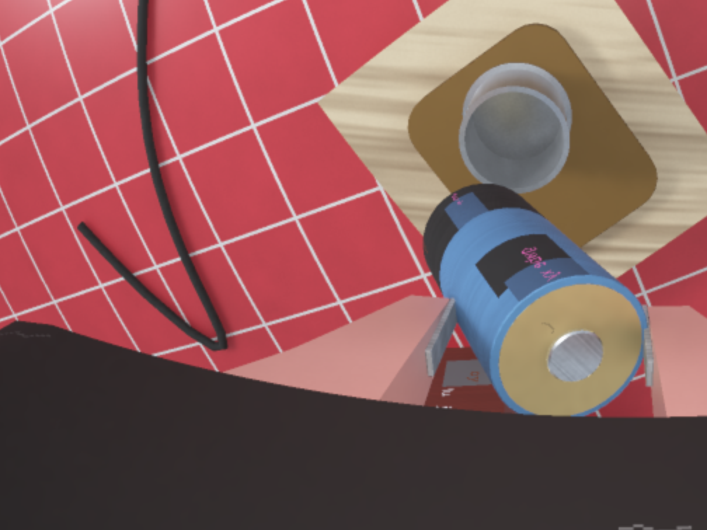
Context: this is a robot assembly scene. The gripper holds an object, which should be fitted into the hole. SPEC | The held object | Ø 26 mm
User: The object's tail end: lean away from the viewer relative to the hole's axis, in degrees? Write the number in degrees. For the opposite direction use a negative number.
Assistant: -6
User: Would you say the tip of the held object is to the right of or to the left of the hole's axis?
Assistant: Left
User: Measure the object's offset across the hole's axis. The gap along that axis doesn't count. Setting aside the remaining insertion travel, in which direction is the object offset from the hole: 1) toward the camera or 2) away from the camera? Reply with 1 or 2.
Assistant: 2
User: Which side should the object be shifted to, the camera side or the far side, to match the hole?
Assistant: The camera side, 11 mm.
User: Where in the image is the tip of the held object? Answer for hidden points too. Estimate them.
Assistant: (481, 240)
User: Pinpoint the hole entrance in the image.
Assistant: (514, 141)
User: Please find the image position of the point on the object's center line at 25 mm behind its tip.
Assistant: (518, 287)
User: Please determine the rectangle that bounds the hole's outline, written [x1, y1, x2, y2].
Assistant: [464, 91, 564, 188]
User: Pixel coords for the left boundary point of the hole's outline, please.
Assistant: (465, 132)
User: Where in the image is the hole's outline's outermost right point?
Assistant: (563, 149)
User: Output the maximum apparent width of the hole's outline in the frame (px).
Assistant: 100 px
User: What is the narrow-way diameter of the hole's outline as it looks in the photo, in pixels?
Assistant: 95 px
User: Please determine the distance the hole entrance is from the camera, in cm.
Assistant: 18.1 cm
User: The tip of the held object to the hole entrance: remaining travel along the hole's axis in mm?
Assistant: 43 mm
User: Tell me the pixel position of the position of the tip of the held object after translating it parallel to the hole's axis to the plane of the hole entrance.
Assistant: (492, 177)
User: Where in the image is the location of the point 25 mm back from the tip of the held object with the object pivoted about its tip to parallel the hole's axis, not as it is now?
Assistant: (471, 296)
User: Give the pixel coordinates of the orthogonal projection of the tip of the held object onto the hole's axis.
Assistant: (508, 195)
